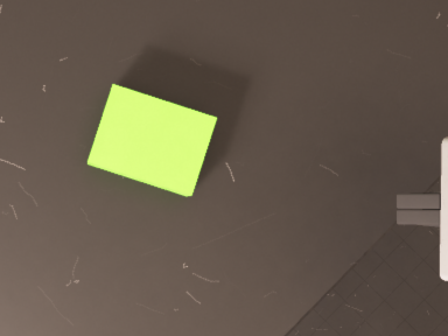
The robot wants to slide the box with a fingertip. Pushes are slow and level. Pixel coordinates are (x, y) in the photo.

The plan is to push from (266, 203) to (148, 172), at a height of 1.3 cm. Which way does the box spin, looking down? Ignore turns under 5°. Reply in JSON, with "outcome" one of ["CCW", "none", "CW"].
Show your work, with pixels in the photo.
In the photo, it goes mostly left.
The center of mass is at (150, 141).
The push's line passes below the center of mass.
Pushing left, below the center of mass, turns it clockwise.
Answer: {"outcome": "CW"}
